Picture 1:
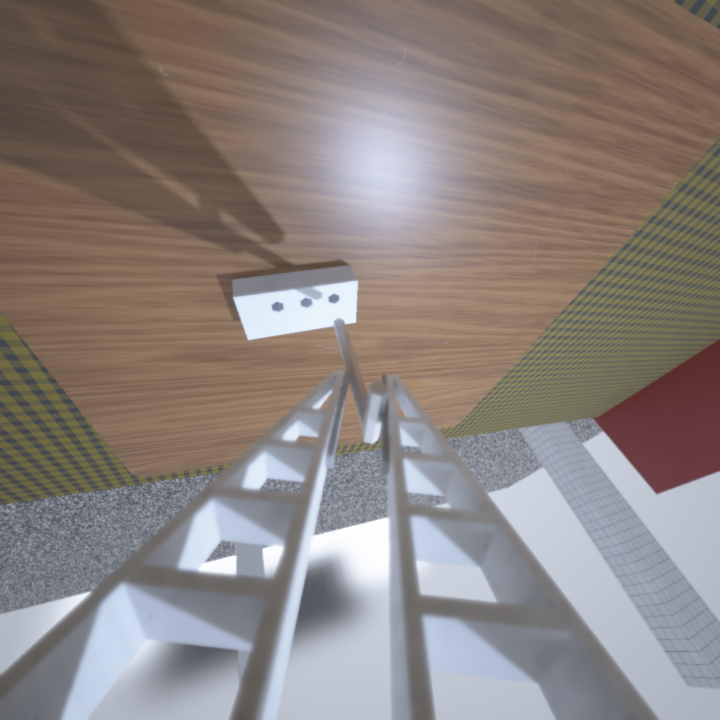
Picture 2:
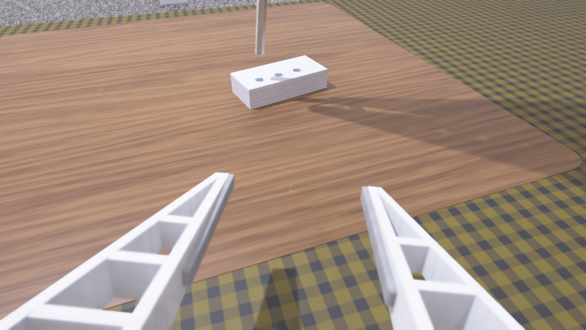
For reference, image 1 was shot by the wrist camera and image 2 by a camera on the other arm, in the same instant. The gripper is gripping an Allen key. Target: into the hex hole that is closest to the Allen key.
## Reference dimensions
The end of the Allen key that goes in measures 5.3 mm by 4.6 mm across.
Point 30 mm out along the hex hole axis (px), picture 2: (256, 27)
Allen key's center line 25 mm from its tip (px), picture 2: (261, 9)
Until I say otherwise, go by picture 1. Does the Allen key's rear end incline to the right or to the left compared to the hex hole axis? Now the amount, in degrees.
Left, 1.3°
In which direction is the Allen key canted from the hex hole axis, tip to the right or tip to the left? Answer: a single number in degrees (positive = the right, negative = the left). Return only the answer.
+1.3
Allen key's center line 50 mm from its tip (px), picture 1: (365, 412)
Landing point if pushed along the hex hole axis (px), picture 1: (331, 300)
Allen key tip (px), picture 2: (259, 54)
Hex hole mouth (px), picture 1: (333, 299)
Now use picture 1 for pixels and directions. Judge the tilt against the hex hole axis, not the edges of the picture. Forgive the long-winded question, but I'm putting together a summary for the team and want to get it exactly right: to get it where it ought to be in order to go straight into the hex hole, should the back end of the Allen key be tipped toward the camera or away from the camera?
Away
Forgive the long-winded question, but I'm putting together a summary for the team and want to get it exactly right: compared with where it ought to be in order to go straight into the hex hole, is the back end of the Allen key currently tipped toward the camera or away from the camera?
Toward
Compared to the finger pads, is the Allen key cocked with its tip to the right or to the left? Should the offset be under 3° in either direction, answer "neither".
Left
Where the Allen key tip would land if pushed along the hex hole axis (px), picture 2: (261, 78)
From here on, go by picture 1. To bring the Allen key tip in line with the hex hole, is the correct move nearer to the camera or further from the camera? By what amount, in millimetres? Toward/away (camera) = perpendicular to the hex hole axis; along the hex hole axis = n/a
Nearer, 0.5 mm
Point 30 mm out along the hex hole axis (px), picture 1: (349, 345)
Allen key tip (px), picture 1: (338, 322)
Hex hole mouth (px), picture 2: (259, 79)
